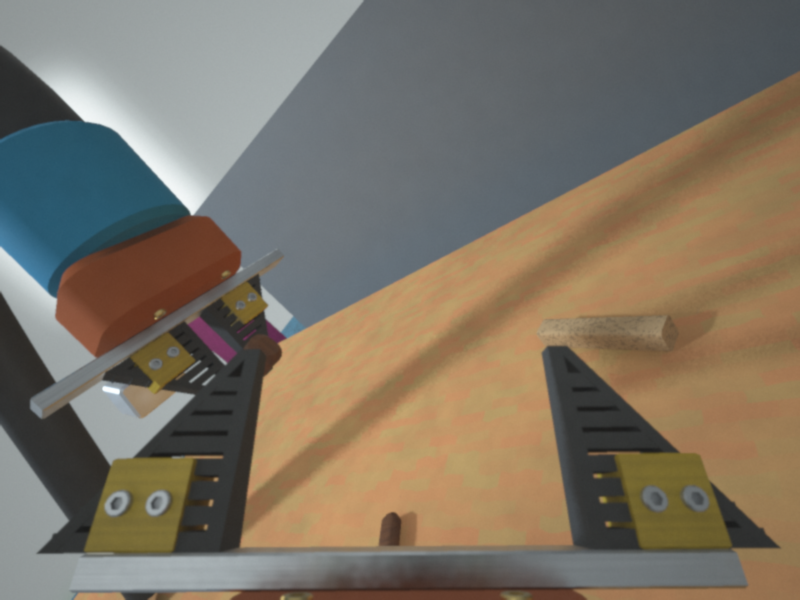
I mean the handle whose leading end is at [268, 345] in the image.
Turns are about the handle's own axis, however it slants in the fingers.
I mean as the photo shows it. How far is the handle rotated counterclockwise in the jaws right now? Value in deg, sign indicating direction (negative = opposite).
9

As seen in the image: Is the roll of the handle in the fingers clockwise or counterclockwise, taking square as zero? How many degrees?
counterclockwise, 9°

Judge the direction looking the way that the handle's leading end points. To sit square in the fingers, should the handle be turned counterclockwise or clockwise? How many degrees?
counterclockwise, 9°

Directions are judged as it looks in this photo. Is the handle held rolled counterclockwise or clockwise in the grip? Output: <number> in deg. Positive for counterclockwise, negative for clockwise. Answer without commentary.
9
